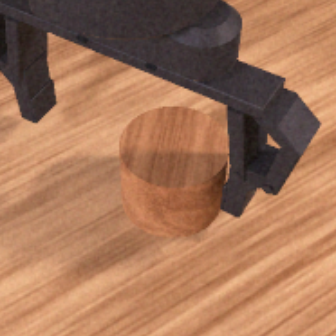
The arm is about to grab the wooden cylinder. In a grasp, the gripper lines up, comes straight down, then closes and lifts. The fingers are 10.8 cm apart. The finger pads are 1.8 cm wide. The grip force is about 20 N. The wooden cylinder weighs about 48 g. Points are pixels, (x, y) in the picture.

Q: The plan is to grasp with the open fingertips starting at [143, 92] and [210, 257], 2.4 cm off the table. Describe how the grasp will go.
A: It's held firmly, and lifts cleanly.
